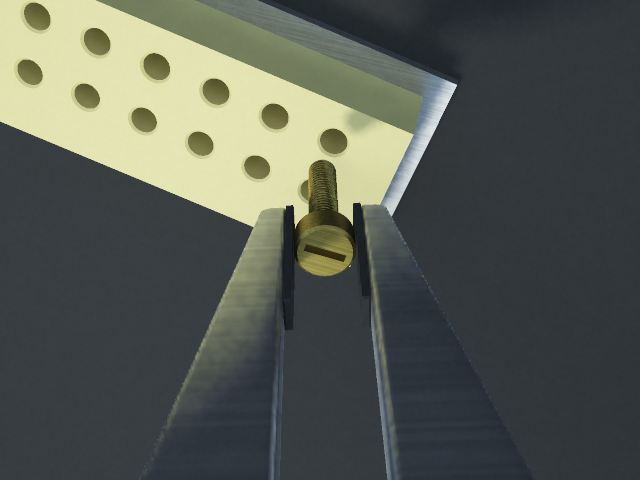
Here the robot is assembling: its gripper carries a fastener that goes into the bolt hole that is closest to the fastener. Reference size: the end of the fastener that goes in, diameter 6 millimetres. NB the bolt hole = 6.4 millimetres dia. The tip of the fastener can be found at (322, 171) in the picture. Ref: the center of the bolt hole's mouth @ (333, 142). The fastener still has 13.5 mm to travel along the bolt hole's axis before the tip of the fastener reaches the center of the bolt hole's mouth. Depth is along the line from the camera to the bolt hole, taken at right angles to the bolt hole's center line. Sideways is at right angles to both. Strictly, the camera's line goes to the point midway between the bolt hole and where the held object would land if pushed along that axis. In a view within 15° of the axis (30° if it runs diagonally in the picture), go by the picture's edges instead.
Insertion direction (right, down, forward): [0.21, -0.55, 0.81]
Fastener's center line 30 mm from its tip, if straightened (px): (288, 249)
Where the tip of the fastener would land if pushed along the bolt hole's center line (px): (334, 142)
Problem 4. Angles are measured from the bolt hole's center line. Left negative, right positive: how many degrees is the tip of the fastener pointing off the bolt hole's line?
-11.8°
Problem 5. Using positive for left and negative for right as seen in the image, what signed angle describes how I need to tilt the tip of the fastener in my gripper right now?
-11.8°
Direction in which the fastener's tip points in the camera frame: [-0.02, -0.55, 0.83]
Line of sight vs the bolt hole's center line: 28.9 degrees
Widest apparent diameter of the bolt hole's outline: 28 px
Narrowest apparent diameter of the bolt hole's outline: 25 px
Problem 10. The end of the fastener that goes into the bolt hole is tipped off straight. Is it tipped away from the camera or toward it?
away
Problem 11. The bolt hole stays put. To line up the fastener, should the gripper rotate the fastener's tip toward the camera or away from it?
Rotate the tip 4.7° toward the camera.
